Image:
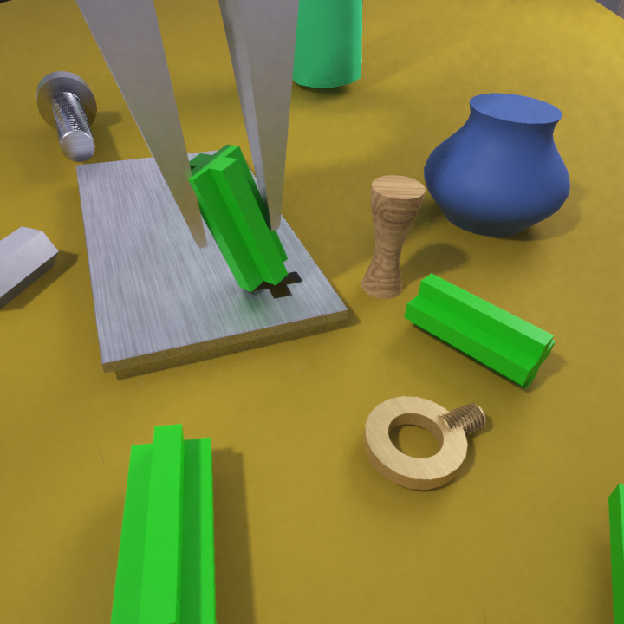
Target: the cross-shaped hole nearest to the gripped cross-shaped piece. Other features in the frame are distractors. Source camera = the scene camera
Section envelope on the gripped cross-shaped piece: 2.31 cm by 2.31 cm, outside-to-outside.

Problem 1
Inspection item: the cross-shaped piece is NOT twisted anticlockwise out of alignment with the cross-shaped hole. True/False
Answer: False

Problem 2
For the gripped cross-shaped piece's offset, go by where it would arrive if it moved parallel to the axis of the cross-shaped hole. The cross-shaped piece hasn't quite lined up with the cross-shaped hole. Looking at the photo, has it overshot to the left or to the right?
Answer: It has overshot to the left.

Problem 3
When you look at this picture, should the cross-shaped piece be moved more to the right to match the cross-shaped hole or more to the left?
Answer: right

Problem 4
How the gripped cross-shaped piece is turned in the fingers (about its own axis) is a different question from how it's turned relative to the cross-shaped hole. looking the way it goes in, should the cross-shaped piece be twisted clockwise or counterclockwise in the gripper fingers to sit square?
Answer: clockwise

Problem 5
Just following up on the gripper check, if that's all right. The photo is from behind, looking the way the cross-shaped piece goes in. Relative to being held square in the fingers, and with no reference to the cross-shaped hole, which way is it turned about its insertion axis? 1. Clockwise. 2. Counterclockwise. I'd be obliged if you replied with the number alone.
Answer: 2

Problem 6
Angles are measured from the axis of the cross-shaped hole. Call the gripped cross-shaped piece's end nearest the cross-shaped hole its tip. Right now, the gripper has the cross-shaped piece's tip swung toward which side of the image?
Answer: Right

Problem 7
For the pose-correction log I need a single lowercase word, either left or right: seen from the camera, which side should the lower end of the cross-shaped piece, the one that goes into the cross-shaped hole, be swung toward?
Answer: left
